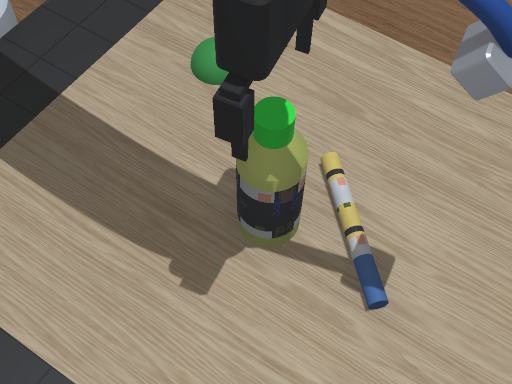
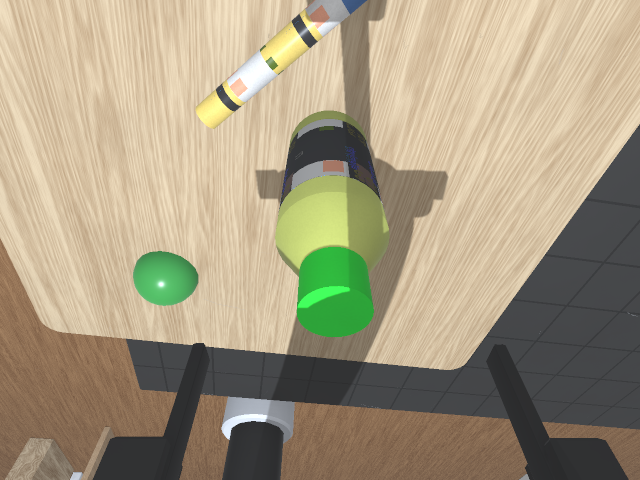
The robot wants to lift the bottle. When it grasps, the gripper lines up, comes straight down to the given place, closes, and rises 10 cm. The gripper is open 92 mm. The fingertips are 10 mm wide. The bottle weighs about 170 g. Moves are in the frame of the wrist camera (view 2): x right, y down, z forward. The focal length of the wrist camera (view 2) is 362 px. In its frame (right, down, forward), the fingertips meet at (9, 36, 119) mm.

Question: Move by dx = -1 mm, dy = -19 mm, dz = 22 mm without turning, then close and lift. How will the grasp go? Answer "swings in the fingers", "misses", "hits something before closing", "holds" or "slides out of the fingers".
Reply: holds
